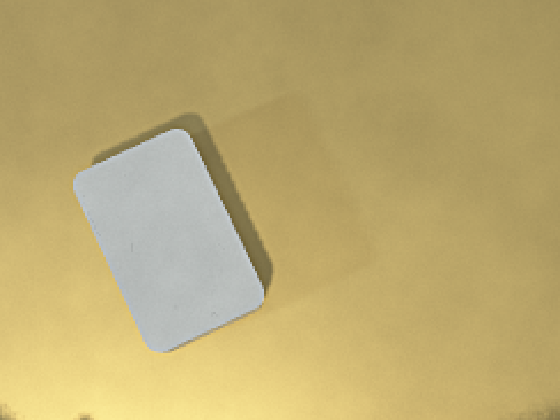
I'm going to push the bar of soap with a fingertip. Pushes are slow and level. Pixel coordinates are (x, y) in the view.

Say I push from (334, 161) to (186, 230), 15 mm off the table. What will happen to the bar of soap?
It slides along with almost no turn.

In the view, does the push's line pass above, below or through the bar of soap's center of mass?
Through it

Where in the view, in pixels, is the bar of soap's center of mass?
(170, 242)

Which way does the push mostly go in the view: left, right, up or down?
left
